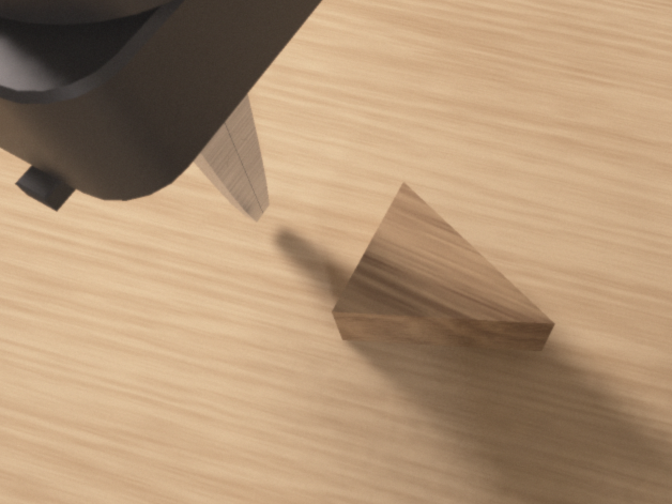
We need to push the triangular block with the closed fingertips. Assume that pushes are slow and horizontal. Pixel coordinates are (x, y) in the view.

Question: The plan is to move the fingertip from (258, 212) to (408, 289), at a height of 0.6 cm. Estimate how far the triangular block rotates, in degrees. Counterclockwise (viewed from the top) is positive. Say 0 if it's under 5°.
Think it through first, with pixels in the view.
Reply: In the view, it goes mostly right.
The center of mass is at (429, 286). Projected to the push's height, it's at (429, 296).
The push's line passes through the center of mass.
Pushing right, through the center of mass, slides it with almost no turn.
Answer: 0
